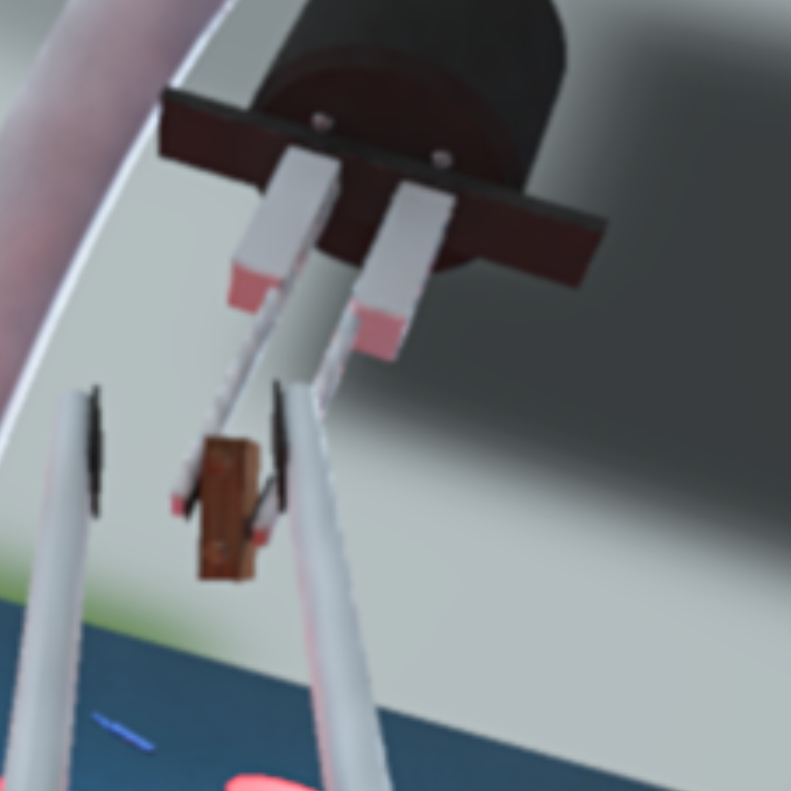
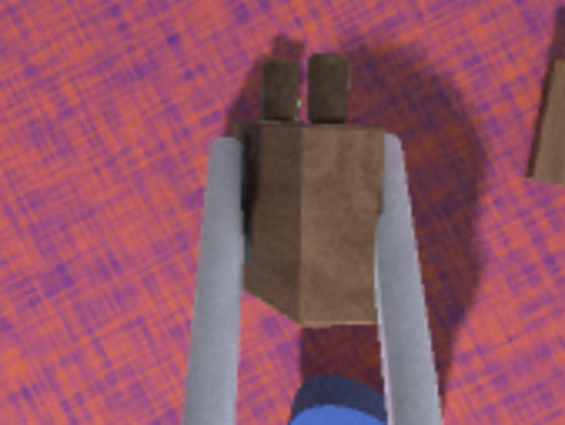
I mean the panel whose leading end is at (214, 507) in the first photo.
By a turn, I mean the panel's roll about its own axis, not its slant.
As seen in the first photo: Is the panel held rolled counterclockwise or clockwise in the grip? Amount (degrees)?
Counterclockwise, 18°
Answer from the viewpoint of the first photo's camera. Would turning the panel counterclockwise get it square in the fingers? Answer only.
No
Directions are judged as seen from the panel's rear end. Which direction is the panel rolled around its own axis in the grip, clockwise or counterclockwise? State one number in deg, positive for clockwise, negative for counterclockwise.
18
